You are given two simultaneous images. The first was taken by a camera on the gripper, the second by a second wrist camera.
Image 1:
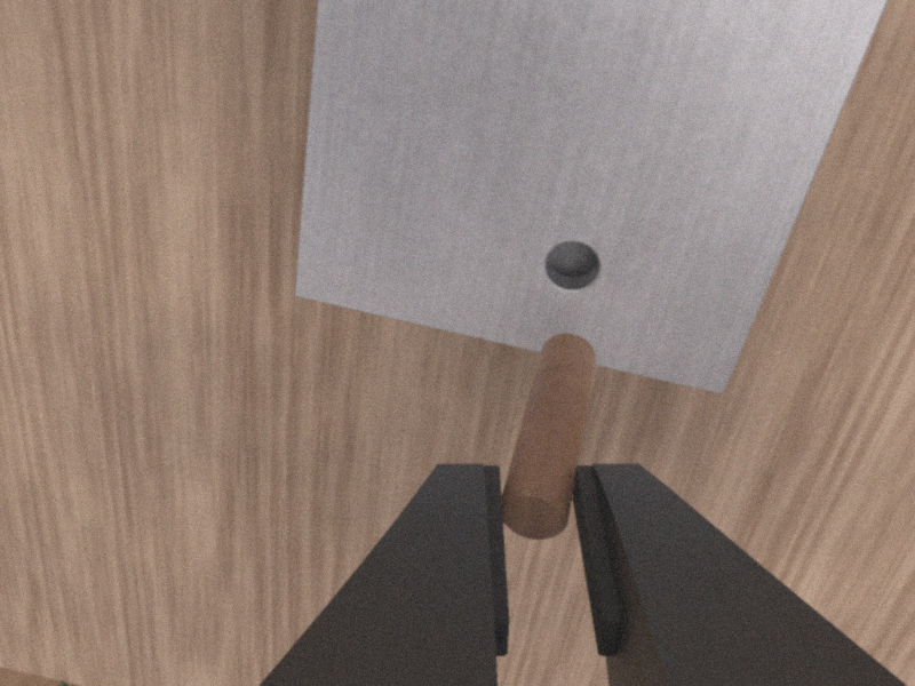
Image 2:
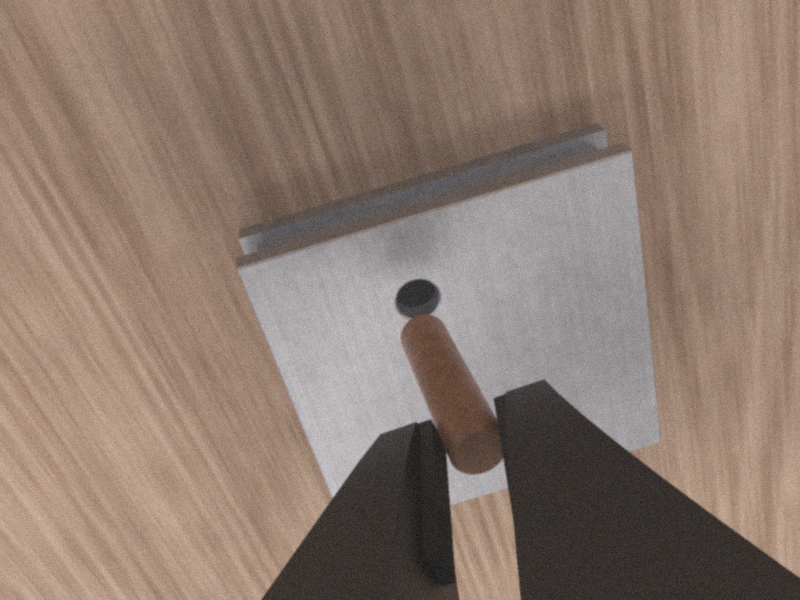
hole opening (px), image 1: (572,267)
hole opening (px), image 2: (418,300)
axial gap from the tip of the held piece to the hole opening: 20.5 mm

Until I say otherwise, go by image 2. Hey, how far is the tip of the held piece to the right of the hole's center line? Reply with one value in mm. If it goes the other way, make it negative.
-1.3

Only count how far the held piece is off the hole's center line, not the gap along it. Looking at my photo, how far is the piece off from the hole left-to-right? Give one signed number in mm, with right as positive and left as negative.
-1.3 mm
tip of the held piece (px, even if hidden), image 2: (422,334)
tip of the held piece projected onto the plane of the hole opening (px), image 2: (405,282)
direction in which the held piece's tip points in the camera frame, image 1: [0.23, -0.54, 0.81]

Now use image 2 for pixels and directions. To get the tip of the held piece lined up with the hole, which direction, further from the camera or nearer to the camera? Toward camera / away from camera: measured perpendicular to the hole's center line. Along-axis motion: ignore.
further

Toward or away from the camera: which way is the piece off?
Toward the camera
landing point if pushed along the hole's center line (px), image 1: (574,293)
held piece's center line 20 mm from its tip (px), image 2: (450,391)
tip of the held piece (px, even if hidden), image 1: (568,354)
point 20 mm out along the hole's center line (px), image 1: (566,324)
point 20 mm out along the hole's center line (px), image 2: (436,351)
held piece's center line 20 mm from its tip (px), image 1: (551,434)

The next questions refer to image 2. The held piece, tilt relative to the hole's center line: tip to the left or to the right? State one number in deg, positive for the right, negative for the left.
-3.9

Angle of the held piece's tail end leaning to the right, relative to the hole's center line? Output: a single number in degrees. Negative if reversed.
3.9
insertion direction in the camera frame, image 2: [-0.15, -0.48, 0.87]

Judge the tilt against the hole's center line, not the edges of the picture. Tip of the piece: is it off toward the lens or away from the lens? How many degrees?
Away from the lens, 2.8°

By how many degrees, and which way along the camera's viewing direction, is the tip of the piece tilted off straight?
2.8° away from the camera
